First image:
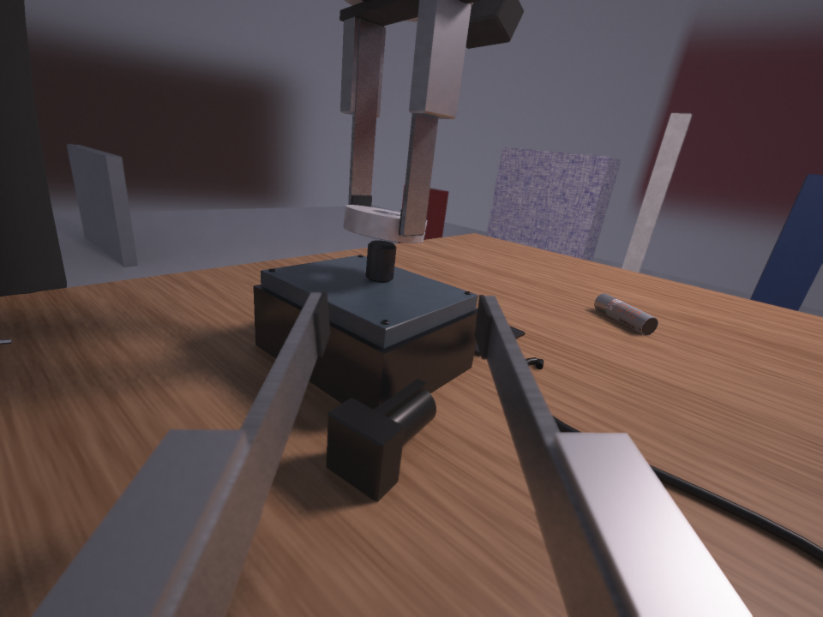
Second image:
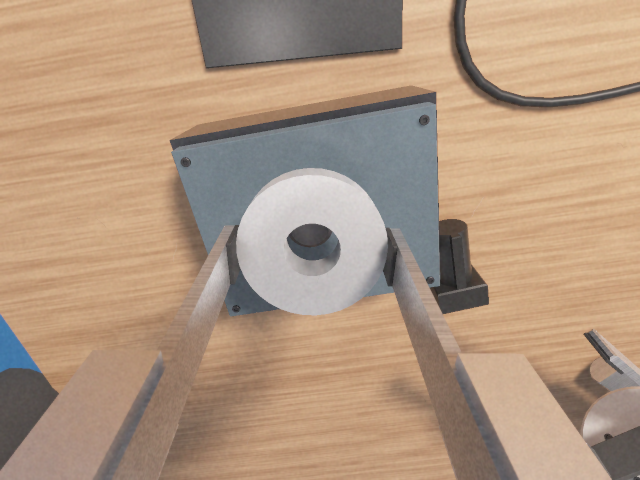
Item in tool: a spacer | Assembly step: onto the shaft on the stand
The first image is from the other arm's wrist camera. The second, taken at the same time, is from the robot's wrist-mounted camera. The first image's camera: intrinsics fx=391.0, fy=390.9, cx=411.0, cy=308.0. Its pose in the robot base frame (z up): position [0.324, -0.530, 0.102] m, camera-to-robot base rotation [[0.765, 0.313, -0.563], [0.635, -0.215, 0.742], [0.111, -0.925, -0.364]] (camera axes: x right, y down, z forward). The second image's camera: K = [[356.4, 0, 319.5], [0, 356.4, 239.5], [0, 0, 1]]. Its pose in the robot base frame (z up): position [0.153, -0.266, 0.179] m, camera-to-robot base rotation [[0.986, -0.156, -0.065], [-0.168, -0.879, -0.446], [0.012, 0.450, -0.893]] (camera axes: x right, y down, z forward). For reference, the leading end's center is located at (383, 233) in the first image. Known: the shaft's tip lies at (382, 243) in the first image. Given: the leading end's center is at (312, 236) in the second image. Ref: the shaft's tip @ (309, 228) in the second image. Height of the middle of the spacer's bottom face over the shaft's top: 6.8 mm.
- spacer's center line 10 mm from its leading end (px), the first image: (386, 219)
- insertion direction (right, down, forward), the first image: [-0.11, 0.92, 0.36]
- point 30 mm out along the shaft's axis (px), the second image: (308, 264)
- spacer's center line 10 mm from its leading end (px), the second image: (312, 246)
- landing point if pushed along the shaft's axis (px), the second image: (312, 229)
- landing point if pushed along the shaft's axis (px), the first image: (382, 243)

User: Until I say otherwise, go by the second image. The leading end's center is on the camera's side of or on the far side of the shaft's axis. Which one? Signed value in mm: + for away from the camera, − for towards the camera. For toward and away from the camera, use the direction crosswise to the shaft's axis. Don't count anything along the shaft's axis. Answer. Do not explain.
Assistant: +0.6

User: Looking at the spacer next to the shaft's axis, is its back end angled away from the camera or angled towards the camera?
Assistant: towards

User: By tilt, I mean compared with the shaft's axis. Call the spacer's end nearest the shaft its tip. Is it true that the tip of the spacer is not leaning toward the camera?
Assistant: Yes

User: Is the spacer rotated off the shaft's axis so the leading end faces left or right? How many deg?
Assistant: 0°

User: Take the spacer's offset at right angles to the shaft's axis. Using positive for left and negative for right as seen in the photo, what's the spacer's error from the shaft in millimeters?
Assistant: -1.3 mm

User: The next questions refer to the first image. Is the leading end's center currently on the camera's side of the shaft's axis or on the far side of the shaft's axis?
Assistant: camera's side

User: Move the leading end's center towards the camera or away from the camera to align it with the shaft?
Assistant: away
